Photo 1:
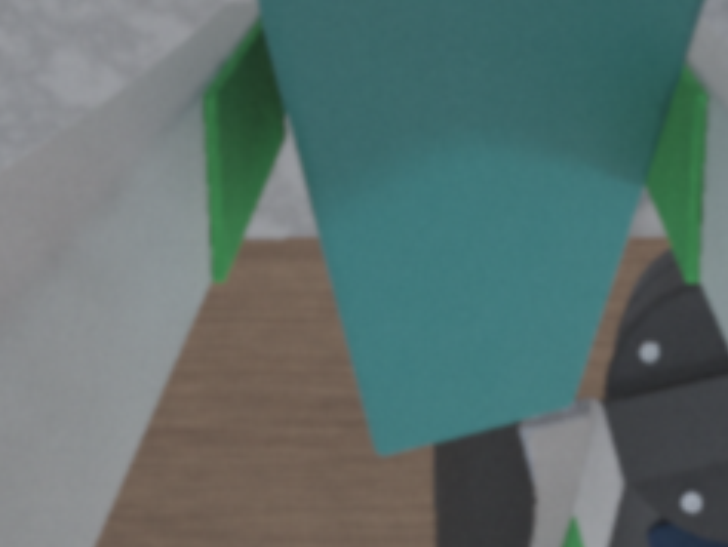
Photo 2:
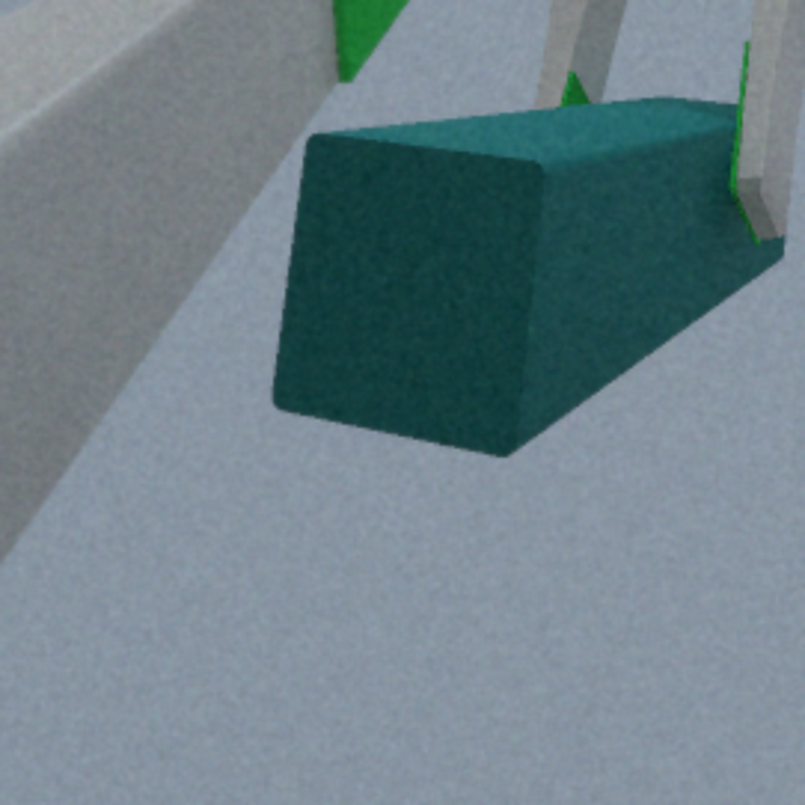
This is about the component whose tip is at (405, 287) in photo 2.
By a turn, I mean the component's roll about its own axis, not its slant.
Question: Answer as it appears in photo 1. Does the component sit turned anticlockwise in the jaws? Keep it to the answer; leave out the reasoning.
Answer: Yes
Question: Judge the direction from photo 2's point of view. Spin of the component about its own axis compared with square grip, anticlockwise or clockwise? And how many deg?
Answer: Clockwise, 14.4°
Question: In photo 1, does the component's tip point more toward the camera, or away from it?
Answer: Away
